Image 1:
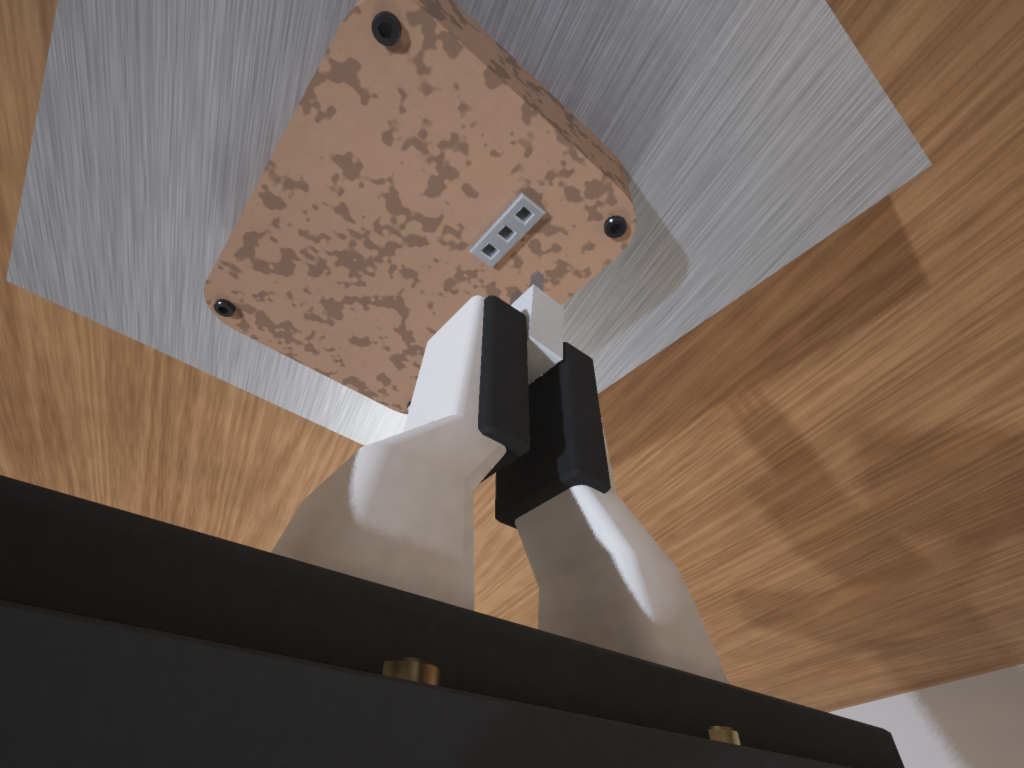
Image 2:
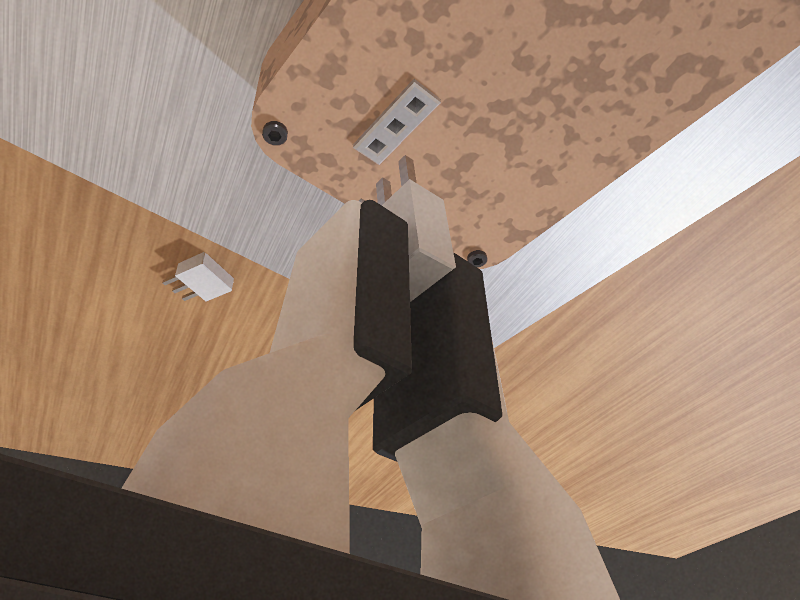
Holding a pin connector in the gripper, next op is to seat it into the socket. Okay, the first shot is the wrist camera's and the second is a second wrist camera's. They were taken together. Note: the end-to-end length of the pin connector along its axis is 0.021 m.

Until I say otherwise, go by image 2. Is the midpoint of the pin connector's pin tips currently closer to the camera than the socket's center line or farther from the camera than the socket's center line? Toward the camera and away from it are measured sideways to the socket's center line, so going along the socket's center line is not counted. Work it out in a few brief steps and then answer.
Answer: Image 2: tip at (383, 182), socket at (395, 127)
Image 1: tip at (517, 294), socket at (506, 233)
Let g be the gap along the axis, d the offset away from image 2's camera, and s the offset to the right in image 2
s ≈ -2.4 mm
In image 2 it looks 7.7 mm out along the axis: 0.56 g + 0.83 d + 0.02 s = 7.7
In image 1 it looks 9.7 mm out along the axis: 0.52 g - 0.85 d + 0.09 s = 9.7
Solving: g = 16.3 mm, d = -1.7 mm
Answer: closer
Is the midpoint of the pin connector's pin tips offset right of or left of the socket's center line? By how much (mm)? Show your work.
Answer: Tip at (383, 182), socket at (395, 127)
Gap along the axis ≈ 16.4 mm
Pushed straight in, it lands at (380, 119)
Its miss has a component of 14.4 px left
Scale that way ≈ 6.02 px/mm
Offset = 14.4 / 6.02 = 2.4 mm
Answer: 2.4 mm left
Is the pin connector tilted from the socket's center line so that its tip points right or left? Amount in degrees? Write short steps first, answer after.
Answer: Tip at (383, 182)
10 mm back along its center line: (387, 231)
If it were straight, that would be at (384, 229)
The difference has a component of 3.0 px right
At about 7.28 px/mm, that's 3.0 / 7.28 = 0.4 mm
Its rear end leans asin(0.4 / 10) = 2° that way, so its tip points left
Answer: 2° left
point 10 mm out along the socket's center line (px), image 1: (504, 264)
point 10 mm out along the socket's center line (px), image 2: (398, 164)
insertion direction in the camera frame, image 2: [-0.03, -0.76, 0.65]
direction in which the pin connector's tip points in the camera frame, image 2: [-0.07, -0.78, 0.62]
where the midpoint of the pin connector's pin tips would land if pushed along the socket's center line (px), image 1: (519, 241)
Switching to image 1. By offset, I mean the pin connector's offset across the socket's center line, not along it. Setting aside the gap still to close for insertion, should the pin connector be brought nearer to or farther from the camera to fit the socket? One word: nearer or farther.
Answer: nearer
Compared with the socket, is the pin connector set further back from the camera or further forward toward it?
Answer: Further back
